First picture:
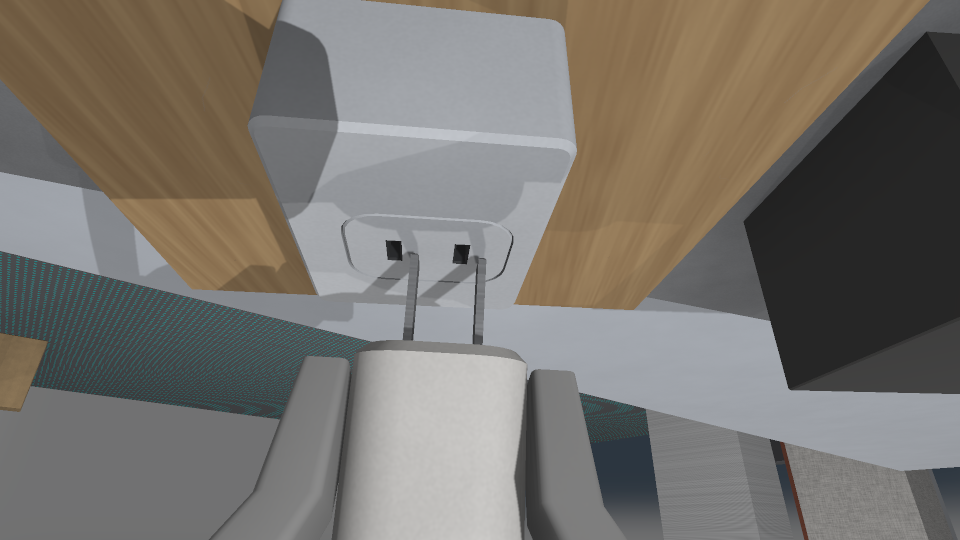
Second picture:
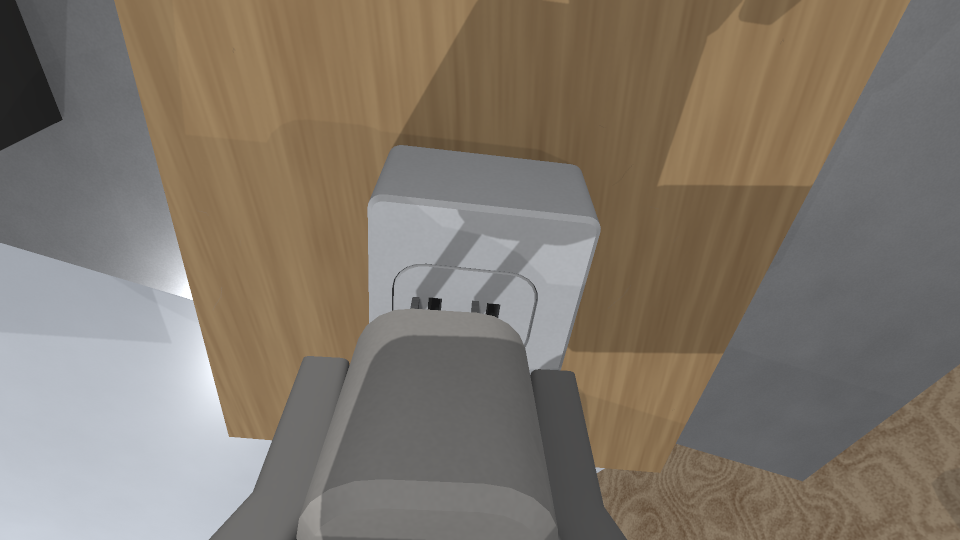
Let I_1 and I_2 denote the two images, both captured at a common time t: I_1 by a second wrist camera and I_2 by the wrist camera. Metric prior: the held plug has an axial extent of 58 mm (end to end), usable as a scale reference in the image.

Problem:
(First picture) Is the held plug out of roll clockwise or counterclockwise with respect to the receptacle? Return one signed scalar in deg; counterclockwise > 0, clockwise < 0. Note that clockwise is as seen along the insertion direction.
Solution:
+1

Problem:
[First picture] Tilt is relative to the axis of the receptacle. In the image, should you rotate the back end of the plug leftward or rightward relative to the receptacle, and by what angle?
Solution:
Rightward, 2°

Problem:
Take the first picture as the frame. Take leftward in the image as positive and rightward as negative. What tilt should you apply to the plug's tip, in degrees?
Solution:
2°

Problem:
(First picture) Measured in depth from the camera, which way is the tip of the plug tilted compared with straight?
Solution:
Toward the camera

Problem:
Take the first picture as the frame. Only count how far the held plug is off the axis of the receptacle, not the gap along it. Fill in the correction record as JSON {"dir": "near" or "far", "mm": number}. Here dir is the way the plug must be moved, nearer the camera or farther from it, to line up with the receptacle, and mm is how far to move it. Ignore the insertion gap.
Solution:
{"dir": "near", "mm": 1.3}

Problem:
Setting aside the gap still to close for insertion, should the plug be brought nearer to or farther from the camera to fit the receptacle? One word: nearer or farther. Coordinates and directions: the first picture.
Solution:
nearer
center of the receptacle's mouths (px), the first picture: (427, 252)
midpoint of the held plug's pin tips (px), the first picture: (448, 260)
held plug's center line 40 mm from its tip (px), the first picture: (433, 483)
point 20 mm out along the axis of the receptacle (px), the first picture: (422, 353)
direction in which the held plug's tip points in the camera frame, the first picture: [0.05, -0.95, 0.32]
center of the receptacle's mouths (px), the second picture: (463, 314)
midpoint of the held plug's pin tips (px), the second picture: (445, 310)
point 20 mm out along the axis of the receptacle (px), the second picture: (458, 383)
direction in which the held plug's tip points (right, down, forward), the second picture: [-0.03, -0.44, 0.90]
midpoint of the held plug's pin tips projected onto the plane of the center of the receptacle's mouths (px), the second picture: (445, 308)
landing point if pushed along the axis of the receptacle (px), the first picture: (448, 256)
